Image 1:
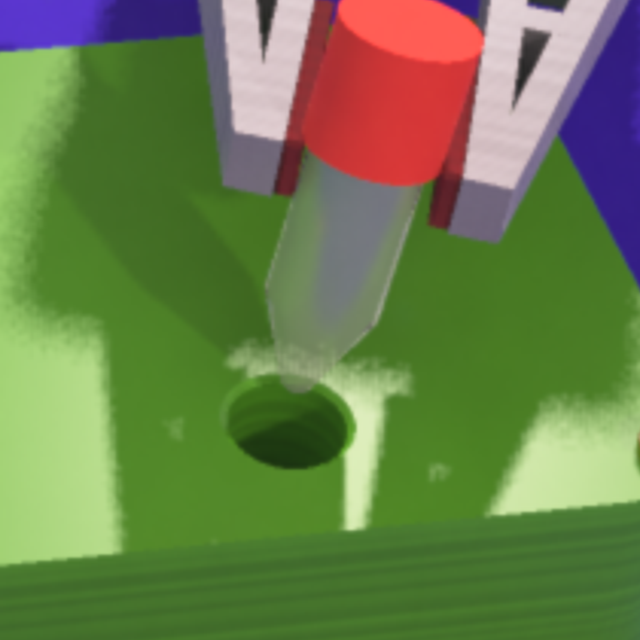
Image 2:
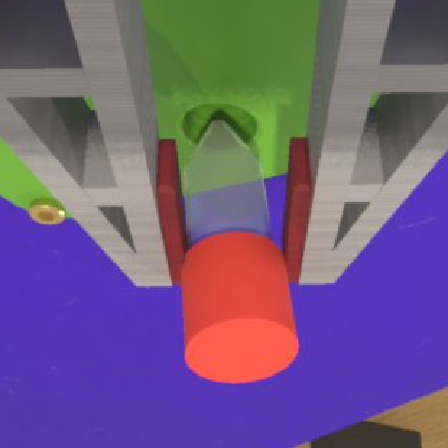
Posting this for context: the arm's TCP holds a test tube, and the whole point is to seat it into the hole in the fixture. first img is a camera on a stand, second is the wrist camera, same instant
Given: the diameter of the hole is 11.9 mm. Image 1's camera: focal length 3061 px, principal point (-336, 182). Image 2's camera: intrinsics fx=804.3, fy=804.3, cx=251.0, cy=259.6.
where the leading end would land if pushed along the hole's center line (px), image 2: (218, 117)
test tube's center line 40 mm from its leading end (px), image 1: (408, 32)
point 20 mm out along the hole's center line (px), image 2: (213, 243)
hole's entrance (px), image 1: (287, 420)
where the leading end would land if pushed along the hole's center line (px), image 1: (292, 397)
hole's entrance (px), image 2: (219, 130)
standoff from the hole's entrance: 1.8 mm
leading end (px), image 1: (294, 385)
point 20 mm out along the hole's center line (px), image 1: (314, 271)

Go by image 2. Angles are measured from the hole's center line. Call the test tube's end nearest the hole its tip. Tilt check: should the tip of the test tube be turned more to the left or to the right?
right

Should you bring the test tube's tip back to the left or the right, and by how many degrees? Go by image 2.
The right, 6°

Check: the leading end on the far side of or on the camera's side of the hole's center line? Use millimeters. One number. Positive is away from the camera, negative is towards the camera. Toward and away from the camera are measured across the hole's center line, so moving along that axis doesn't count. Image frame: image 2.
-3.2

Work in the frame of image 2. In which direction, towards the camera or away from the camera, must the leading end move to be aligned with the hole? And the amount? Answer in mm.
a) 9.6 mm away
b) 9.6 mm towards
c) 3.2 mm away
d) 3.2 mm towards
c
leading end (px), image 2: (218, 127)

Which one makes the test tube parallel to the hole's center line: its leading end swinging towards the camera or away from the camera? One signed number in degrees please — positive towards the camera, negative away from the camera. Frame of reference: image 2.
13

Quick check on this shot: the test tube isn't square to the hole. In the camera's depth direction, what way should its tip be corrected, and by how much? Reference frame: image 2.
Toward the camera, 13°
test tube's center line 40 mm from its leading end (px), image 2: (241, 347)

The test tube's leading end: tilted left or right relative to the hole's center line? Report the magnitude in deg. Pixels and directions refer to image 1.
left, 6 degrees

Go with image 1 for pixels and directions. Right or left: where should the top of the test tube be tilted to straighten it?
left
